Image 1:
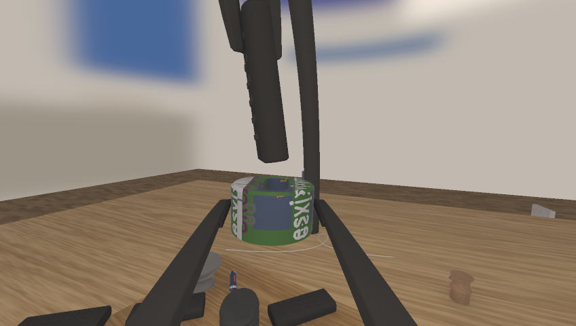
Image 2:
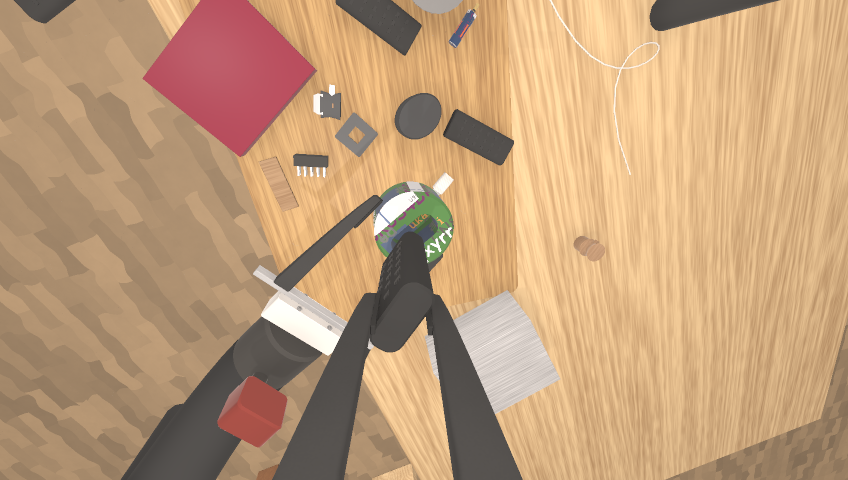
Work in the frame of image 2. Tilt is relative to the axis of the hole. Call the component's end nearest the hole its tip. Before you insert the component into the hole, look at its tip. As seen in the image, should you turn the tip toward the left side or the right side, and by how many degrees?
The left side, 4 degrees
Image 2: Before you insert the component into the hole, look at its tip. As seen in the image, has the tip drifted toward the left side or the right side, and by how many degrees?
The right side, 4 degrees
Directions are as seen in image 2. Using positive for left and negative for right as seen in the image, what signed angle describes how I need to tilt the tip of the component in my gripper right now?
4°
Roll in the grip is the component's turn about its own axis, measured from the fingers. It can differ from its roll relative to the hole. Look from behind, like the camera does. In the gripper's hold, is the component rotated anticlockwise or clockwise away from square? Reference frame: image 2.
It's rotated clockwise by 32 degrees.
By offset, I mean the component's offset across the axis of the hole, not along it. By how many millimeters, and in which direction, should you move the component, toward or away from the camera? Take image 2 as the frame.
4 mm toward the camera
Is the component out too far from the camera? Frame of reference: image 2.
Yes
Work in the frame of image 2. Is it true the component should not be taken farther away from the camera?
Yes
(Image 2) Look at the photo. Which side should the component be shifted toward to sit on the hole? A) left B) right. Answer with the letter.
B
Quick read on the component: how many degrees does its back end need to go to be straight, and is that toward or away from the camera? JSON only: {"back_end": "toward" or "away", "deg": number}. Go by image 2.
{"back_end": "away", "deg": 8}
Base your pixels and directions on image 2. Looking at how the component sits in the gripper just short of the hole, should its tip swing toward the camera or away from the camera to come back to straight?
Its tip should swing 8° toward the camera.
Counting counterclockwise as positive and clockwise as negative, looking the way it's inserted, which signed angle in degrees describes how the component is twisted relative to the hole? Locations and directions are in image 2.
15°
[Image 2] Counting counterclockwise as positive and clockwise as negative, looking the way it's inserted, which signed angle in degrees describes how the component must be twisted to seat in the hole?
-15°
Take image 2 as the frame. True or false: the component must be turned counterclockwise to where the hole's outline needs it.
False
